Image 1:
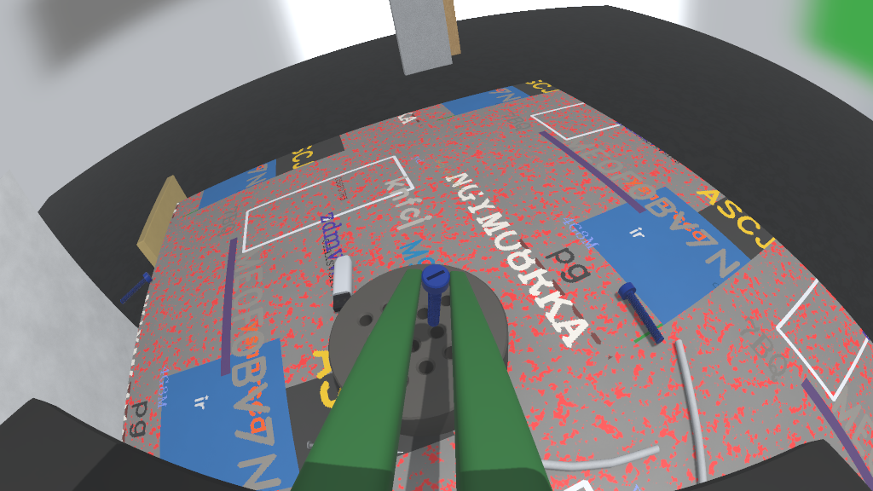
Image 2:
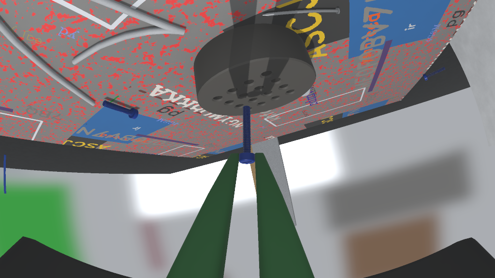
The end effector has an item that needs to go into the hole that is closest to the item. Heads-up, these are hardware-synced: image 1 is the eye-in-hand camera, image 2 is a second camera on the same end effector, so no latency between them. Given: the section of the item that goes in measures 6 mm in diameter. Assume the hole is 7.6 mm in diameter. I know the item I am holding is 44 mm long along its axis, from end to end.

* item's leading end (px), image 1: [433, 321]
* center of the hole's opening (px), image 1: [436, 330]
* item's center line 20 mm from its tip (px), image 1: [434, 303]
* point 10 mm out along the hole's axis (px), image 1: [433, 320]
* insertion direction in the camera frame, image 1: [0.15, 0.71, 0.69]
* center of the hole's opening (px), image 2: [243, 96]
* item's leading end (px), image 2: [246, 107]
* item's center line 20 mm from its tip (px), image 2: [246, 130]
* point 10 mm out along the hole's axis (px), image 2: [246, 107]
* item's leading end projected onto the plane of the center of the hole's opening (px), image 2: [243, 95]
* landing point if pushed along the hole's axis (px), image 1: [436, 332]
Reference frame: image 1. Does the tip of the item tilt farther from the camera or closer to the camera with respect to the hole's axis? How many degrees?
11° farther
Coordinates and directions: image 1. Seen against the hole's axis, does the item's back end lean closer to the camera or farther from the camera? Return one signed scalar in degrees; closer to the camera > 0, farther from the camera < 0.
11
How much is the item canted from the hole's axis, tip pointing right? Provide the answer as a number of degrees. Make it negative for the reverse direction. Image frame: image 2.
10
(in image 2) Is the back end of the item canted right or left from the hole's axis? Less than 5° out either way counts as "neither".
left
